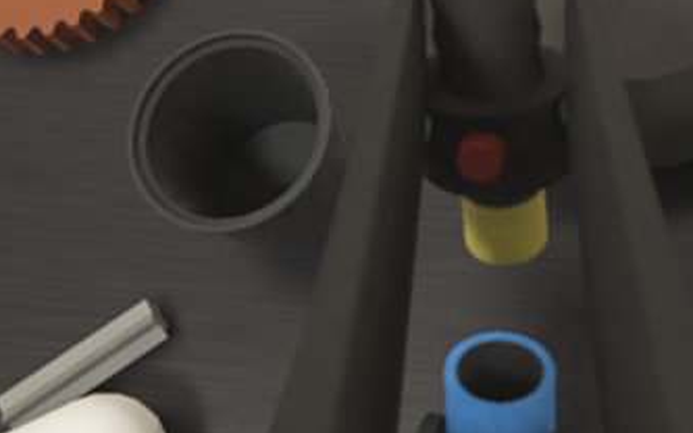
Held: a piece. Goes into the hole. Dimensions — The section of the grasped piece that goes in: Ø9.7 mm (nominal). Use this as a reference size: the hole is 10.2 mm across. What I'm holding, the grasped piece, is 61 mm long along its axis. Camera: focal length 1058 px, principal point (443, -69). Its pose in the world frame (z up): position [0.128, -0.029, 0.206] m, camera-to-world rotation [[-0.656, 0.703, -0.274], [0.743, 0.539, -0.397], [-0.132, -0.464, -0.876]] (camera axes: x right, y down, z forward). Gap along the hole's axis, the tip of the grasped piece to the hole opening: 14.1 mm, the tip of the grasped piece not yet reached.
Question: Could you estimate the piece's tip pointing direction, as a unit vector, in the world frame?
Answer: [0.51, 0.45, -0.73]

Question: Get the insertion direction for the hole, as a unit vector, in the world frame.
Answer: [0.56, 0.40, -0.73]

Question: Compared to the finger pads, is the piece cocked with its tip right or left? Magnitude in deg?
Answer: 4° right

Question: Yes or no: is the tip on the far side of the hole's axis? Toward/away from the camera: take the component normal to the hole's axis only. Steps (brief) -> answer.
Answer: Tip at (506, 240), hole at (499, 370)
Gap along the axis ≈ 14.1 mm
Pushed straight in, it lands at (507, 337)
Its miss has a component of 32.7 px to the far side
Scale that way ≈ 5.81 px/mm
Offset = 32.7 / 5.81 = 5.6 mm
Answer: Yes

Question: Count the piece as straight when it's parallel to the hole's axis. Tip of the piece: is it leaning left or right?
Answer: Right.

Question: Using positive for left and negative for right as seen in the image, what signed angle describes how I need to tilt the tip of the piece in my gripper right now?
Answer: 4°

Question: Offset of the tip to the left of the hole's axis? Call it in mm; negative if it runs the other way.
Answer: -1.1

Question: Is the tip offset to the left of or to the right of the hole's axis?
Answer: Right

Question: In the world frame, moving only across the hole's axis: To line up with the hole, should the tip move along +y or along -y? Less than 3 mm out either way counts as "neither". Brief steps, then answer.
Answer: Move right ≈ -1.1 mm, along [-0.65, 0.76, -0.08]
Move to the far side ≈ -5.6 mm, along [-0.52, -0.52, -0.68]
y: -1.1 × 0.76 + -5.6 × -0.52 = 2.1 mm
Answer: neither

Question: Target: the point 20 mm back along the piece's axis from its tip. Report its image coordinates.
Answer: (492, 90)

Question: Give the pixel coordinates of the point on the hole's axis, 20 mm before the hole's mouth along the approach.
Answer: (497, 226)

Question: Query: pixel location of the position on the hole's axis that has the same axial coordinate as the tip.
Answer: (498, 270)

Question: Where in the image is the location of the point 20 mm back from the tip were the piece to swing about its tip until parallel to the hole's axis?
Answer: (505, 90)
